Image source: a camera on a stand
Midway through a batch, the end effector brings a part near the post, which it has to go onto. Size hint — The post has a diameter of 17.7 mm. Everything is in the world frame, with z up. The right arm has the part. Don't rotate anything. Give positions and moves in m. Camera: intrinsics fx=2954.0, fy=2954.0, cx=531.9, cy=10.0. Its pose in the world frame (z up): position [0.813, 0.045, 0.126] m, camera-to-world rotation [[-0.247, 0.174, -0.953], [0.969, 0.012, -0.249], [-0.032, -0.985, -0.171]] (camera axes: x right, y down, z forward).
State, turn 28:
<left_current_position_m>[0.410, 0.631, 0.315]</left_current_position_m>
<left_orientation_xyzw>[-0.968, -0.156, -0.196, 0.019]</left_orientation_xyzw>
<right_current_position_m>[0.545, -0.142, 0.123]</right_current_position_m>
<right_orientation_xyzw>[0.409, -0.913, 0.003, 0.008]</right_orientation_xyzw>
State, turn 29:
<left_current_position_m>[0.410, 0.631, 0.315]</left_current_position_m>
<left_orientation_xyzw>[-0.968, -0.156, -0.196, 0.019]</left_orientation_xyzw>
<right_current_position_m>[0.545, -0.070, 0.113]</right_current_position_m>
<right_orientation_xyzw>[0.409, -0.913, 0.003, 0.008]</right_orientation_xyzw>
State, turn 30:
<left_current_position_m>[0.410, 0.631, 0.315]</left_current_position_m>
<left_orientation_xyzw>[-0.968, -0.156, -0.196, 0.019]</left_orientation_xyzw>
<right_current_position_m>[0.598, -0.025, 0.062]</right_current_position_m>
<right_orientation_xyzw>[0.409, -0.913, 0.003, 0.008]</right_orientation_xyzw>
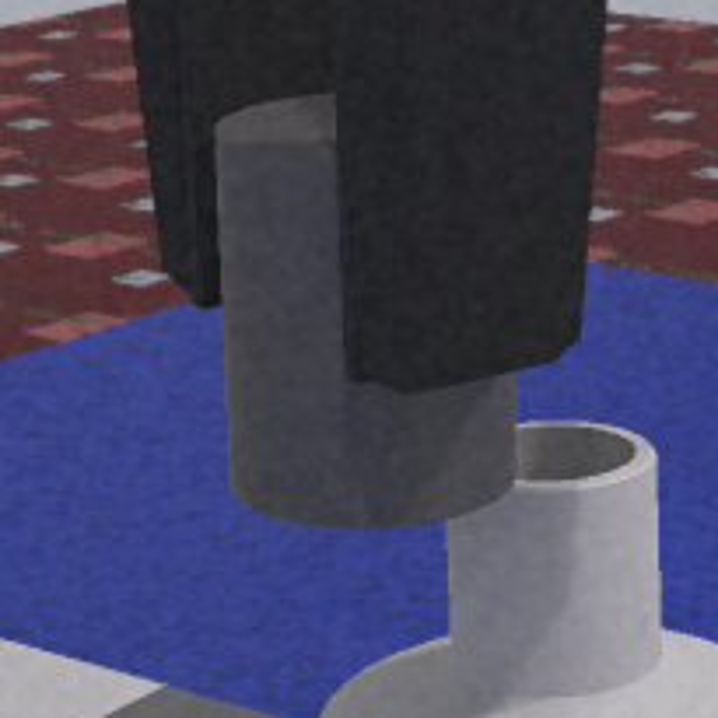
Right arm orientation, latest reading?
[0.409, -0.913, 0.003, 0.008]
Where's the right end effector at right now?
[0.598, -0.025, 0.062]
